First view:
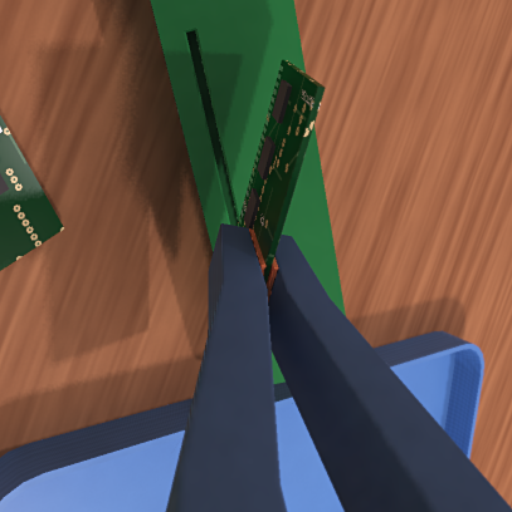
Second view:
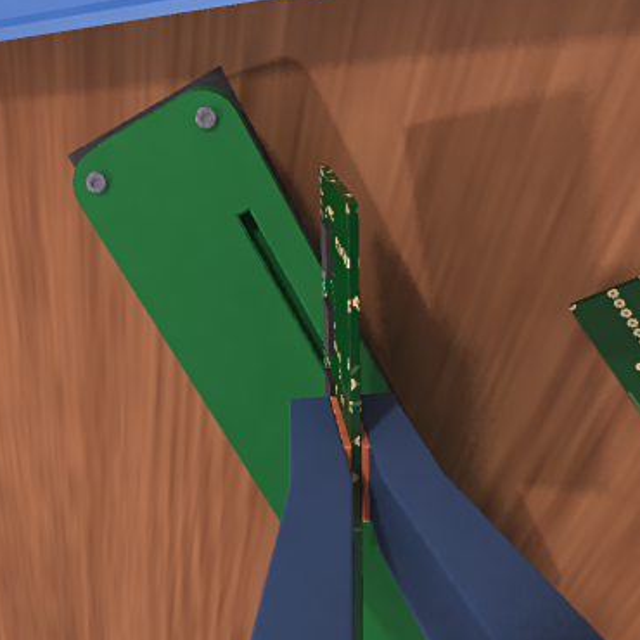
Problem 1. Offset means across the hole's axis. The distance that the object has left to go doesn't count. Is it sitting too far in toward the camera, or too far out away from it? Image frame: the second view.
Too far in toward the camera
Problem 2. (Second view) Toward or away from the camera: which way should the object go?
Away from the camera
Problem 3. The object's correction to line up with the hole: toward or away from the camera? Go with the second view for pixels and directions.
Away
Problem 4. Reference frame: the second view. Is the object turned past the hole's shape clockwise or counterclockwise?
clockwise
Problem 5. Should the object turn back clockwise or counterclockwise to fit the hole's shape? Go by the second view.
counterclockwise
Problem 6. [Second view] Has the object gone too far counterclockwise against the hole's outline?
No
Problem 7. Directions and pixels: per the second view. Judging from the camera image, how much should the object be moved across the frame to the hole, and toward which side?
3.1 mm toward the right
